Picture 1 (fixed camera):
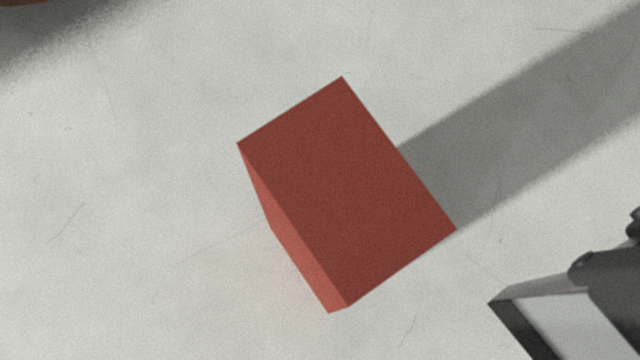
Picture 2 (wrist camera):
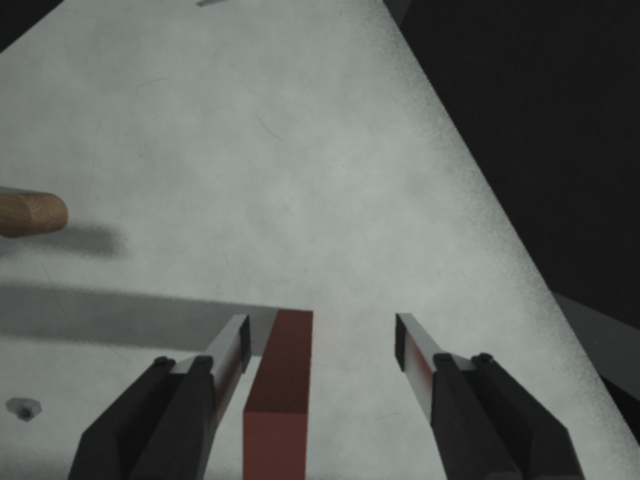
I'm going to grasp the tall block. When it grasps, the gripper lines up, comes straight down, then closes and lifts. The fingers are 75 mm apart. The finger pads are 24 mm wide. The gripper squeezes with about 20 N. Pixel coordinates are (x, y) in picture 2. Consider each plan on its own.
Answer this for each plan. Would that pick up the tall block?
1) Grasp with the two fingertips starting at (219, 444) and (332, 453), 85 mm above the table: No.
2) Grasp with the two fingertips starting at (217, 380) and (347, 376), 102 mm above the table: Yes.
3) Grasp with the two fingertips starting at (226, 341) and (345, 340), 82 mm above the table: No.
